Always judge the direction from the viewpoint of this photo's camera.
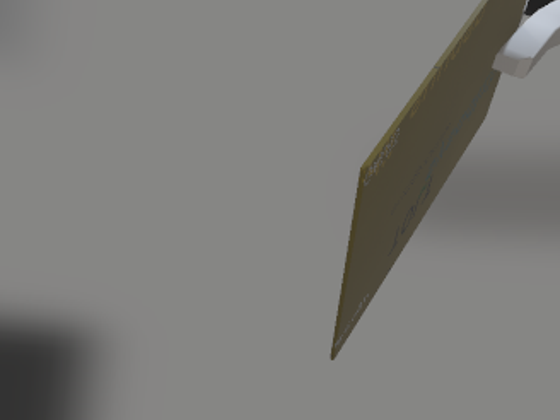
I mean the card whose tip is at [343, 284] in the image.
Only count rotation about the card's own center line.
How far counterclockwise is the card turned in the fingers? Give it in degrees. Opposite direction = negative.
0
